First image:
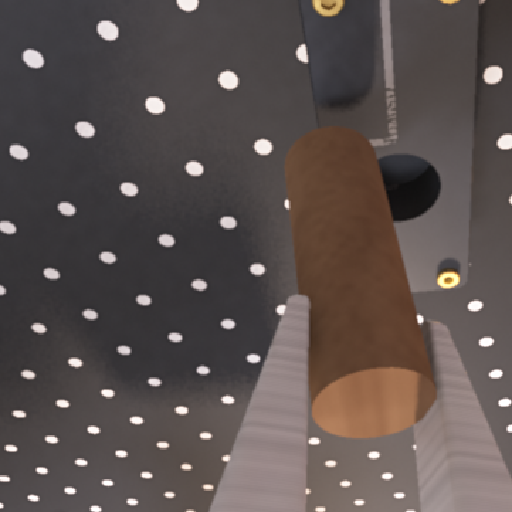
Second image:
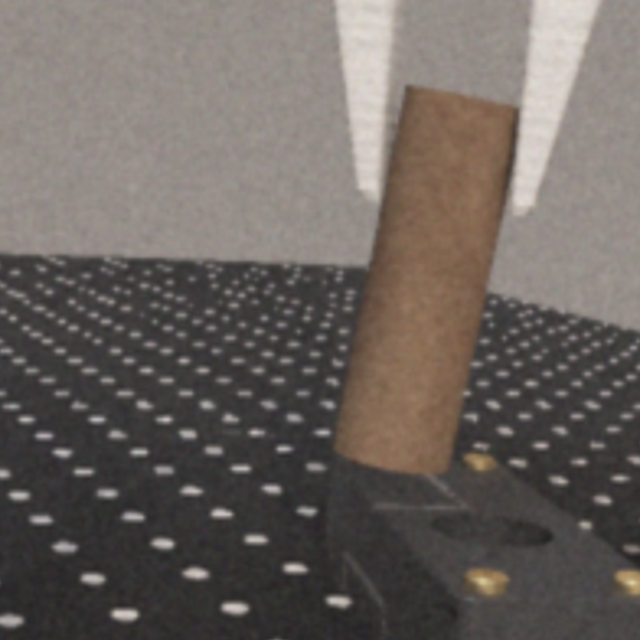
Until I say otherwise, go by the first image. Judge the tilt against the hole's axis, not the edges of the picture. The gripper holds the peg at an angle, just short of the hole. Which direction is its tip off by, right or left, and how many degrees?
Left, 6 degrees
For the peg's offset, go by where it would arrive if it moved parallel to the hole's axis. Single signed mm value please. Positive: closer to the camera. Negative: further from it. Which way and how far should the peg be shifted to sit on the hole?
-14
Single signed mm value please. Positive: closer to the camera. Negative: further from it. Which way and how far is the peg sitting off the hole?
14
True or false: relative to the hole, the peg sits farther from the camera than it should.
False
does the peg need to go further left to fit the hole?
no
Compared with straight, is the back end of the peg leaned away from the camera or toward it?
Away from the camera
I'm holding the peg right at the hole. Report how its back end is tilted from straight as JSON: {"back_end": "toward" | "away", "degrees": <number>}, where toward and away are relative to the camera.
{"back_end": "away", "degrees": 2}
